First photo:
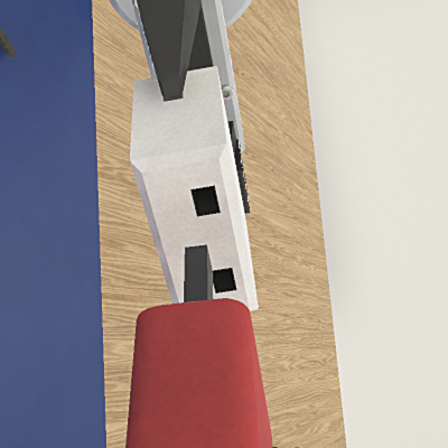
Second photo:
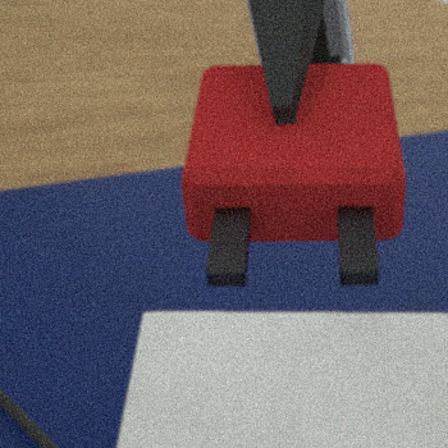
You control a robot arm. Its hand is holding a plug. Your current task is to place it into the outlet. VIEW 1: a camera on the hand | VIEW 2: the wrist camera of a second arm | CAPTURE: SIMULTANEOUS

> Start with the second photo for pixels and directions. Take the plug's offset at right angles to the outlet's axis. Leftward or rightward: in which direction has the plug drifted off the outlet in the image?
Leftward
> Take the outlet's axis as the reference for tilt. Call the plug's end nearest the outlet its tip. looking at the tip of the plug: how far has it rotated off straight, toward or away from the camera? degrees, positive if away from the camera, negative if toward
-2°
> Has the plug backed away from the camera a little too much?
Yes
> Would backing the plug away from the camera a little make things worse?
Yes
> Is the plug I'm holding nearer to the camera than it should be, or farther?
It's farther than it should be.
